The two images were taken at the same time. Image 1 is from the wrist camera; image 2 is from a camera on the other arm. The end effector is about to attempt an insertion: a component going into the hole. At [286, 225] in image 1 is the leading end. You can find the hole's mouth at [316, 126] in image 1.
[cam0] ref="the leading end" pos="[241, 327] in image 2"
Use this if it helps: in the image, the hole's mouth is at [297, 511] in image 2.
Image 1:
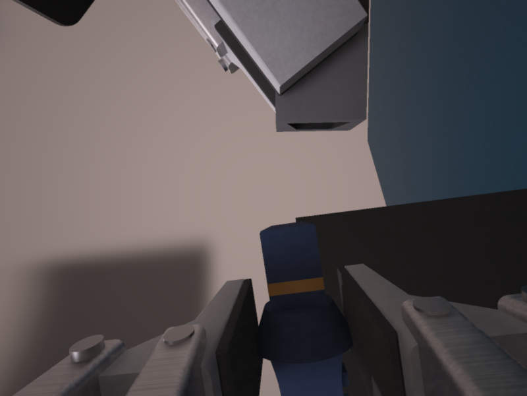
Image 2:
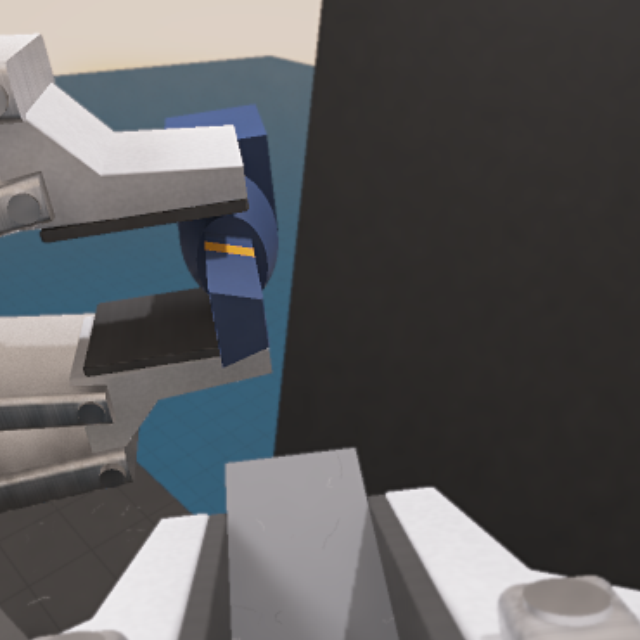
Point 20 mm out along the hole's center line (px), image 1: [315, 202]
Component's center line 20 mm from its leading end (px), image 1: [298, 302]
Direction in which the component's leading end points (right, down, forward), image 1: [-0.15, -0.99, -0.03]
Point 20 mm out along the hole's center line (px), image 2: [281, 389]
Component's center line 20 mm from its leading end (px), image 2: [232, 264]
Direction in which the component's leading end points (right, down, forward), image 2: [0.07, 0.51, -0.86]
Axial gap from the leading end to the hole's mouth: 25 mm
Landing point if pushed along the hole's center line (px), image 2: [252, 475]
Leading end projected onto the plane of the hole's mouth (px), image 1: [286, 123]
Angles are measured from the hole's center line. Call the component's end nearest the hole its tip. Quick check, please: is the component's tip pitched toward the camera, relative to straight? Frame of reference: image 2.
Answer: Yes
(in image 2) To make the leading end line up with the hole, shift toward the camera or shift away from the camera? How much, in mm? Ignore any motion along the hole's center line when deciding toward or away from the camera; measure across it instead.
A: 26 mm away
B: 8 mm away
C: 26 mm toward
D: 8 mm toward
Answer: B
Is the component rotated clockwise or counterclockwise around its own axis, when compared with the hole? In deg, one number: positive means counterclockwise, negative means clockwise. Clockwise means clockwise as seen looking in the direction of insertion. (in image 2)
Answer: 0.0
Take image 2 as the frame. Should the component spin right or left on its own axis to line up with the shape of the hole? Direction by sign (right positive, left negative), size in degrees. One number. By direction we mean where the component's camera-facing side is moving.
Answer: 0.0
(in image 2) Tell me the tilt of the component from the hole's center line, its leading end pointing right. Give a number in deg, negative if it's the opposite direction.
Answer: 2.3
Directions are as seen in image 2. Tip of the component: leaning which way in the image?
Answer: Right
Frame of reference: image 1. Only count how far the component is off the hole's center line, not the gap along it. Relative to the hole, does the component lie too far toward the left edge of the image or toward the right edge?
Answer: It lies too far toward the left edge.
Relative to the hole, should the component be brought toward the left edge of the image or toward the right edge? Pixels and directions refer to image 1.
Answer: It should be brought toward the right edge.
